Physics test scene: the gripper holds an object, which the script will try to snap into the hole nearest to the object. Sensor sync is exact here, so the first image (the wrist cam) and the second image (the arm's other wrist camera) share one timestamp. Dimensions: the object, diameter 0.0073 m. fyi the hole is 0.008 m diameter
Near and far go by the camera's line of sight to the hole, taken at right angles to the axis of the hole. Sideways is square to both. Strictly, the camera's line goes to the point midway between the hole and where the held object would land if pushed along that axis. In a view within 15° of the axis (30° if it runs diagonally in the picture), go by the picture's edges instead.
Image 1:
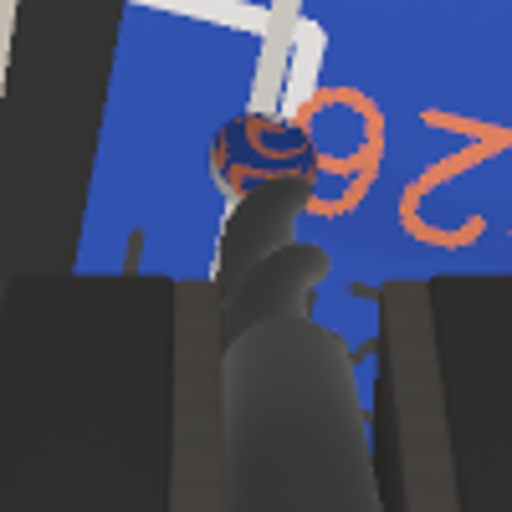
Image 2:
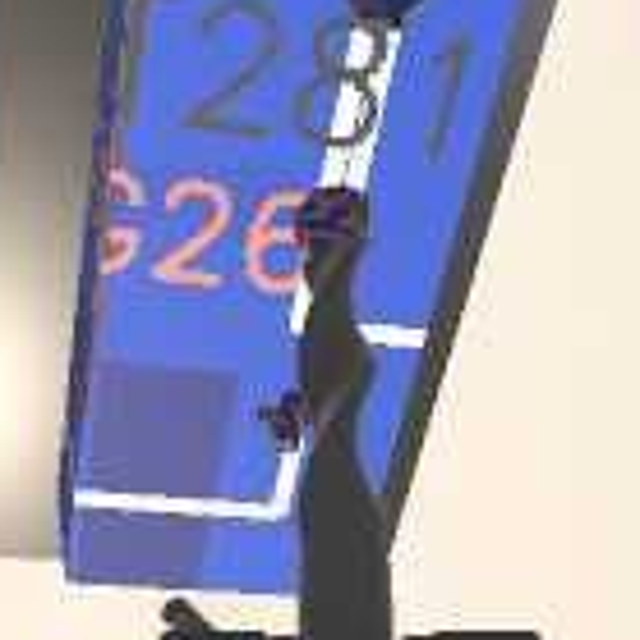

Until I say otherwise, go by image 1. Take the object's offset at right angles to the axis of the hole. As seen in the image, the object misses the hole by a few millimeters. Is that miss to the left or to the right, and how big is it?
To the right, 1.3 mm

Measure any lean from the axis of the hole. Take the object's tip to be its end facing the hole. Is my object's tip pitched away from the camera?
Yes.

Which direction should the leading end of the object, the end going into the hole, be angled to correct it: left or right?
right
